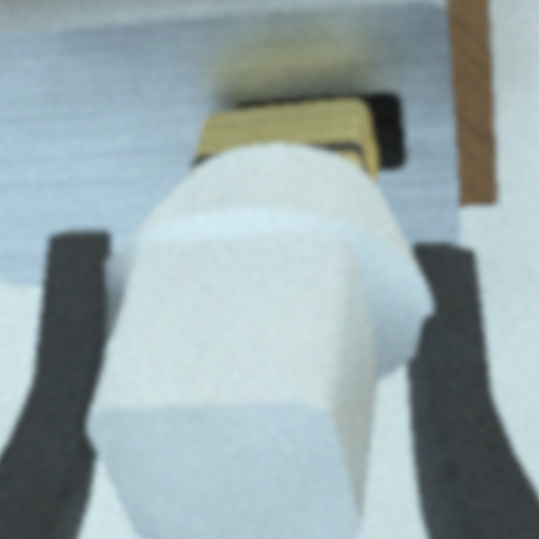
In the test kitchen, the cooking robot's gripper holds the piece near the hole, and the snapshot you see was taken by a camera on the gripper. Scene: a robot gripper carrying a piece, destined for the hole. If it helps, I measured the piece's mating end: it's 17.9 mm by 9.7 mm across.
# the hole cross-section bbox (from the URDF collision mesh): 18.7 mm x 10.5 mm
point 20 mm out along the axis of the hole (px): [312, 249]

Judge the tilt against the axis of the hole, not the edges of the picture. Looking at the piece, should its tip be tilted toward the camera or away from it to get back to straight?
away

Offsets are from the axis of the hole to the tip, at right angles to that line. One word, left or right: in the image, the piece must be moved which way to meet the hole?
right

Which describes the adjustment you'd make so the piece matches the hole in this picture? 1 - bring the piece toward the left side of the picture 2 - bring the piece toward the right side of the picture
2
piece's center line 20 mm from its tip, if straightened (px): [280, 255]
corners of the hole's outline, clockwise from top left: [229, 101], [401, 89], [408, 170], [242, 180]
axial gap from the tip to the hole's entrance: 0.0026 m

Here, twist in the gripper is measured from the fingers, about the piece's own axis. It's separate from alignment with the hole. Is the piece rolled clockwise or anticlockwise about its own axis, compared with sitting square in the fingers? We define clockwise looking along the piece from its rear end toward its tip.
anticlockwise
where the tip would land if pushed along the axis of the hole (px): [293, 126]
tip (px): [291, 140]
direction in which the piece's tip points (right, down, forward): [0.18, -0.62, 0.76]
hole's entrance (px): [320, 136]

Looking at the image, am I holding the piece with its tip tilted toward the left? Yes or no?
No

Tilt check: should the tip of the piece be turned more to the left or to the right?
left
